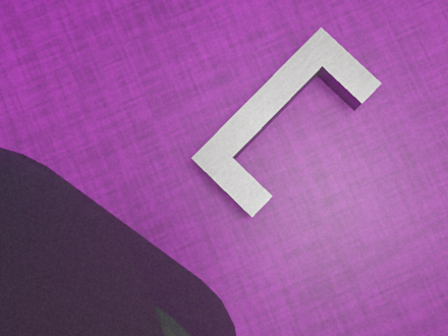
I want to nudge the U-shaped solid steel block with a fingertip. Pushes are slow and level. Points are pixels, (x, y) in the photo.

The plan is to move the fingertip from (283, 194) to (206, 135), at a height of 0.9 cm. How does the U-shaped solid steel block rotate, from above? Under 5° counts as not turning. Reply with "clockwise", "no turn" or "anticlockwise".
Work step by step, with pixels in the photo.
In the photo, it goes mostly left.
The center of mass is at (277, 115).
The push's line passes below the center of mass.
Pushing left, below the center of mass, turns it clockwise.
Answer: clockwise
